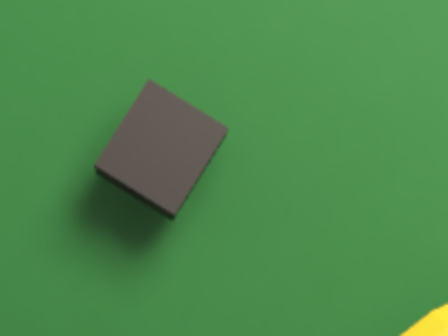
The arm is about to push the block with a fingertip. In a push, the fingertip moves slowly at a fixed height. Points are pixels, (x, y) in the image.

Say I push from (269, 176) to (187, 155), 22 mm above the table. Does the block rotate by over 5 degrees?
No.
